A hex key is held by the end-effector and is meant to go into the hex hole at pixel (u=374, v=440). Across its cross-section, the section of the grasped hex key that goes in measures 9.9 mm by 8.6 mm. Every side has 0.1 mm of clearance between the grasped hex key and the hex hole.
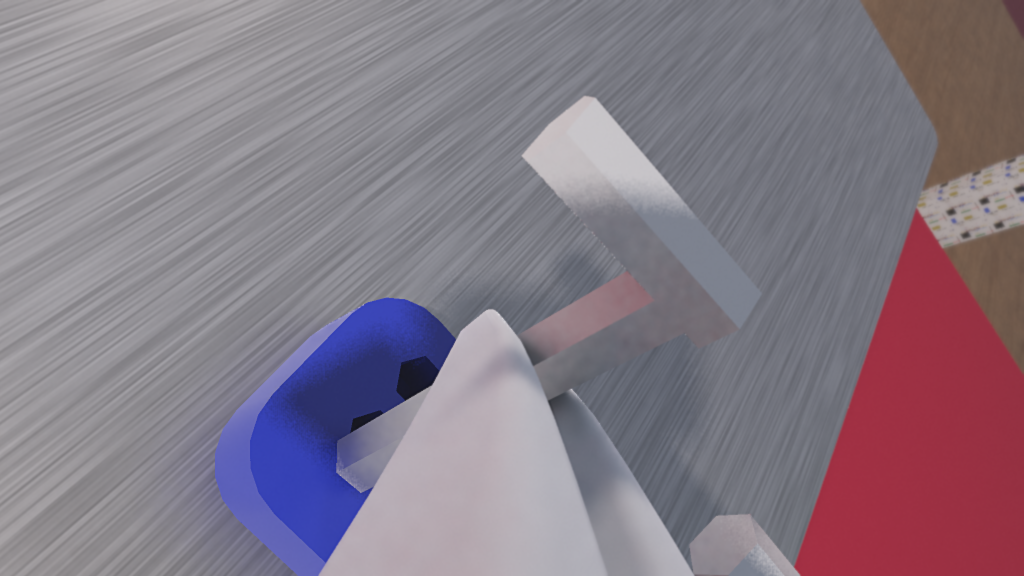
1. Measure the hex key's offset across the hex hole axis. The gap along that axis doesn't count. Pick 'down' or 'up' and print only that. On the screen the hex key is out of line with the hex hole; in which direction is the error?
down
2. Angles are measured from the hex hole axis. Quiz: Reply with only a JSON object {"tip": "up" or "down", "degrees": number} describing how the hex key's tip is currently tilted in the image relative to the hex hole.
{"tip": "down", "degrees": 10}
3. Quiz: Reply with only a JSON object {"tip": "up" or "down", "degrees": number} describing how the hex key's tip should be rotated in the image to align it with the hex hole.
{"tip": "up", "degrees": 10}
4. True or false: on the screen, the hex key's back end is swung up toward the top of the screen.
True
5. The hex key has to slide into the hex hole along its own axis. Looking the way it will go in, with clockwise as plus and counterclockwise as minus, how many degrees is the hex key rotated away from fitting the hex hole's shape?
-5°
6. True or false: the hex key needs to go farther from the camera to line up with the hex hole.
True
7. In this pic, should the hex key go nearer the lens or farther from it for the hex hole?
Farther
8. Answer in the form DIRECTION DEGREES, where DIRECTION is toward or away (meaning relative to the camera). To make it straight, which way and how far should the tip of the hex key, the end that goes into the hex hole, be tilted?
away 10
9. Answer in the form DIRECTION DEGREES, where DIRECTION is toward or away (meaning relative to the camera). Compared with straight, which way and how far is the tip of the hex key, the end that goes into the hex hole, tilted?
toward 10
